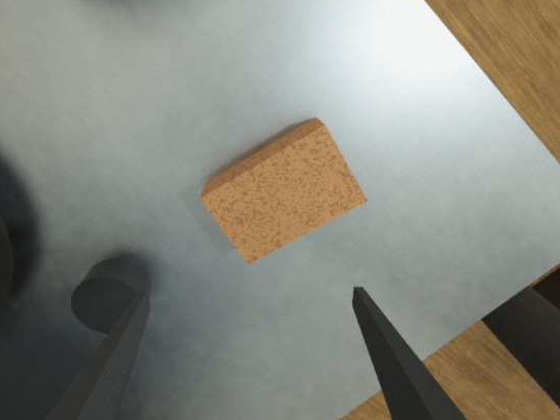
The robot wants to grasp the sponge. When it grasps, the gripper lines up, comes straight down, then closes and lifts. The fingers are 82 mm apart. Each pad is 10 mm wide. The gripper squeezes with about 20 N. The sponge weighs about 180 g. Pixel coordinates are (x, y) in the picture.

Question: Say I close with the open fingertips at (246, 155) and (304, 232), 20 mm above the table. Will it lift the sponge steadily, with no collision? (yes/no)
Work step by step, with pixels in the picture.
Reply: Way in: clear.
The fingers overlap it by 10 mm from their tips.
Width at the pads: 69 mm
Once gripped, the pads press on it head-on.
Weight: about 180 g
Center of mass: (281, 191), 5 mm horizontally from the middle of where it's gripped
The pads can hold that.
Answer: yes
